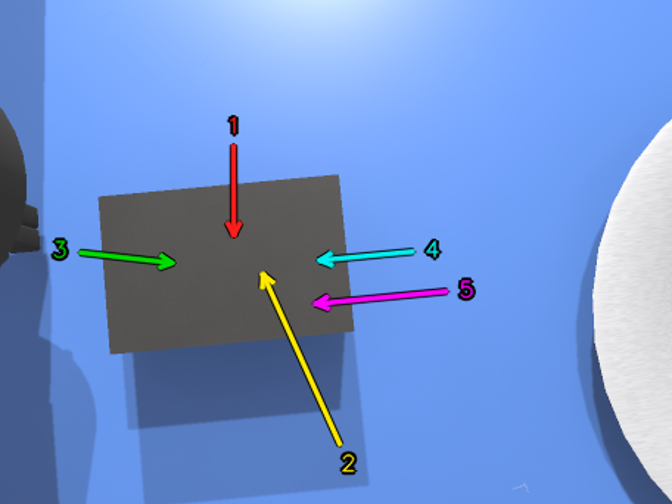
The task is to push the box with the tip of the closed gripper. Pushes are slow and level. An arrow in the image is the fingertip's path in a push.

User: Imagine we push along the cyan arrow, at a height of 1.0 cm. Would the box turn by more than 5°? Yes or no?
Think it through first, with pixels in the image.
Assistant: The push goes from [412, 251] to [319, 260].
In the image, it goes mostly left.
The center of mass is at [231, 267].
The push's line passes through the center of mass.
Pushing left, through the center of mass, slides it with almost no turn.
Answer: No
